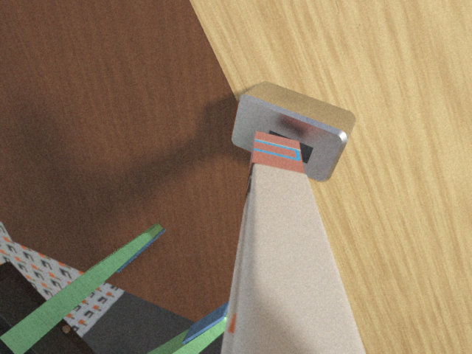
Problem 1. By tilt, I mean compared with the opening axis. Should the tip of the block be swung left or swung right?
It should be swung right.
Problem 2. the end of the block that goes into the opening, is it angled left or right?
left
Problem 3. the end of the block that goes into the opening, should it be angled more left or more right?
right
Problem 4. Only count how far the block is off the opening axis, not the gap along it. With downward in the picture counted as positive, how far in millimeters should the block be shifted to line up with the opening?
+6.1 mm
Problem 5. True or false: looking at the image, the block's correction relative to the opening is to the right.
True
